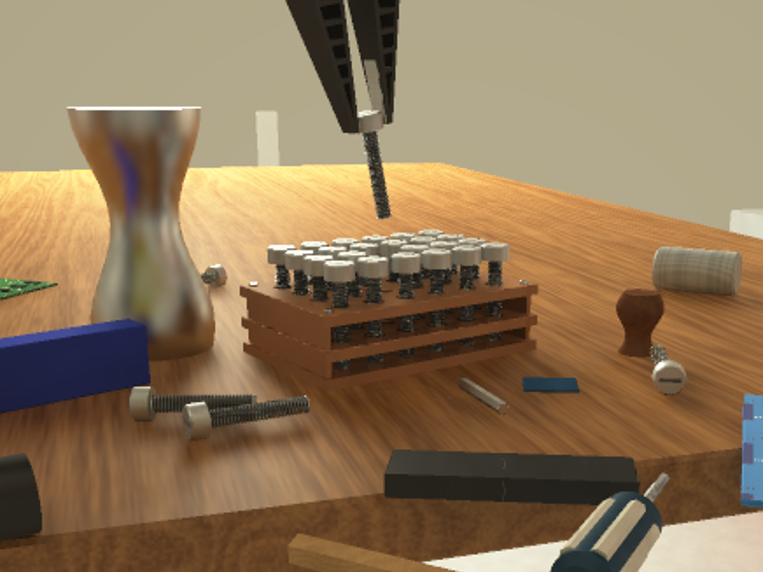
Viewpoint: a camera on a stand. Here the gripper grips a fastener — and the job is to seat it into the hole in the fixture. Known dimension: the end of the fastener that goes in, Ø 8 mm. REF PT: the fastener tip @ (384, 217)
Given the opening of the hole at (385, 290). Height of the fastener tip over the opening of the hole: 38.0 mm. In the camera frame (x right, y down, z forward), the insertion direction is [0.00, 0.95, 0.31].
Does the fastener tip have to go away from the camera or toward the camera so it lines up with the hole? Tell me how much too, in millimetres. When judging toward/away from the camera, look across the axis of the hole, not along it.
Can't tell exactly from this view: somewhere between 5.0 mm toward and 14.0 mm away. I'd look again from closer, or from another side.
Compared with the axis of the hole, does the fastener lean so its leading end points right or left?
right
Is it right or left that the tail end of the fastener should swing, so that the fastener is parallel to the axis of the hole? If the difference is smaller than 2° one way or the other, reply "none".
right
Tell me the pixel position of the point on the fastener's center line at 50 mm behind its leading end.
(366, 117)
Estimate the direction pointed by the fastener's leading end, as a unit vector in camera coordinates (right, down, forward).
[0.15, 0.89, 0.43]
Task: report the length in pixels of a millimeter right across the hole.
1.9
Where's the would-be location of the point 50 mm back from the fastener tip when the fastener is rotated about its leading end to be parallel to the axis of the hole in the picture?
(382, 115)
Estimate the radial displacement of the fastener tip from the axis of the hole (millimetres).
0.1 mm
